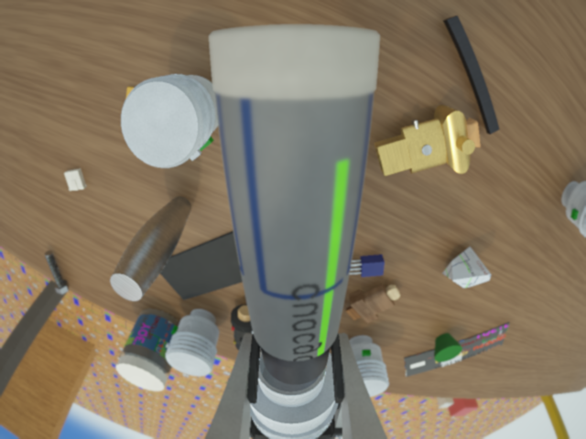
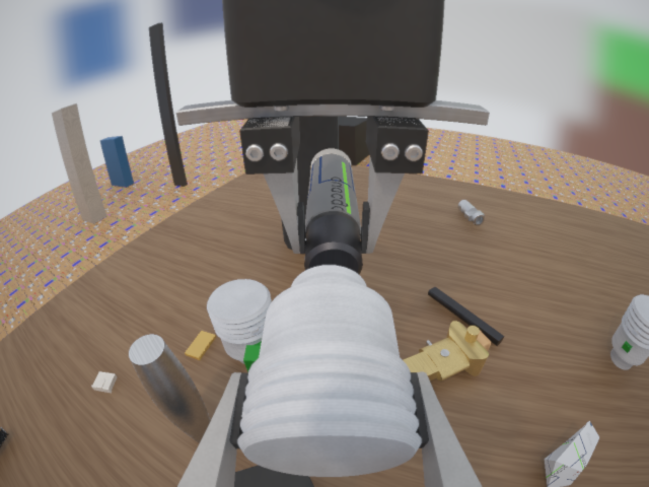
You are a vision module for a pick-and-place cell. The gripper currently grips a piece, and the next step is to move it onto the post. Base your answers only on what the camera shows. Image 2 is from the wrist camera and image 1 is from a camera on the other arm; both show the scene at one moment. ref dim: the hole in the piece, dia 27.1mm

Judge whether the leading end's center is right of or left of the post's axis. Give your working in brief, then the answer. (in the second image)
Leading end at [329, 293], post at [333, 268]
Gap along the axis ≈ 11.7 mm
Pushed straight on, it lands at [328, 274]
Its miss has a component of 4.8 px left
Scale that way ≈ 2.35 px/mm
Offset = 4.8 / 2.35 = 2.0 mm
So: Left
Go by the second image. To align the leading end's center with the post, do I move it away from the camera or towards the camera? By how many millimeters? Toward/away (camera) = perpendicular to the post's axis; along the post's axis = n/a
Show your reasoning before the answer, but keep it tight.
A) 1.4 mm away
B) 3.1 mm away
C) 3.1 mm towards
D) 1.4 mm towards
The second image: leading end at [329, 293], post at [333, 268]
The first image: leading end at [290, 363], post at [295, 357]
Let g be the gap along the axis, d the offset away from the second image's camera, and s the offset to the right in the second image
s ≈ -2.1 mm
In the second image it looks 10.0 mm out along the axis: 0.66 g + 0.75 d + 0.01 s = 10.0
In the first image it looks 2.5 mm out along the axis: 0.45 g - 0.9 d + 0.01 s = 2.5
Solving: g = 11.7 mm, d = 3.1 mm
So: C
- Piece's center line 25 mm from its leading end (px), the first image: [291, 383]
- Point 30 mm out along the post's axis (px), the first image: [295, 384]
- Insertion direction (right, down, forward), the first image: [0.00, -0.80, -0.60]
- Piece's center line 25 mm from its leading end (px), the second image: [329, 344]
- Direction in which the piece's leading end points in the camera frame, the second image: [0.00, -0.61, 0.79]
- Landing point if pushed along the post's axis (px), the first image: [290, 350]
